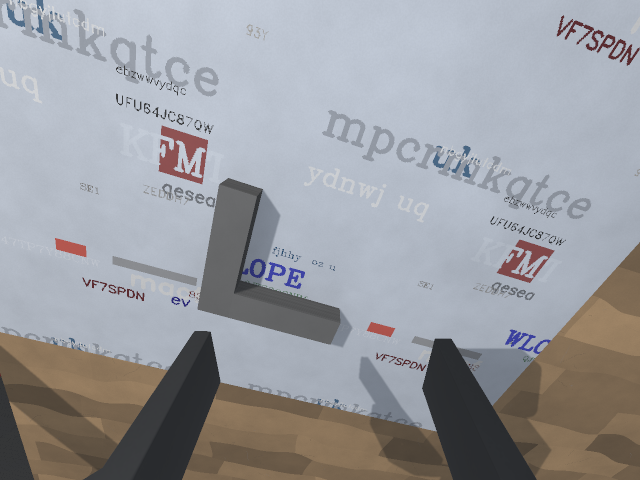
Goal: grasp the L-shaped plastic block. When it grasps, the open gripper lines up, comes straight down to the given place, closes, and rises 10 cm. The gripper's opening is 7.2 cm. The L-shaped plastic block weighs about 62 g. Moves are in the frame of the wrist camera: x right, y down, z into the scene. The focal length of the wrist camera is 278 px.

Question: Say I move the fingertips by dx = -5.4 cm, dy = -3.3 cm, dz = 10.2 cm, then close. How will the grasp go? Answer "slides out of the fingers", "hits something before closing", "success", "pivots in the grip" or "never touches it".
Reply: success

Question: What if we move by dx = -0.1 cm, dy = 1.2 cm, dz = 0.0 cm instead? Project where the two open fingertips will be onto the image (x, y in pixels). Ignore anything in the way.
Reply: (213, 392) and (425, 399)

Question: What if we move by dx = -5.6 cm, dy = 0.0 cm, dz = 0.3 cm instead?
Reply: (60, 354) and (264, 360)
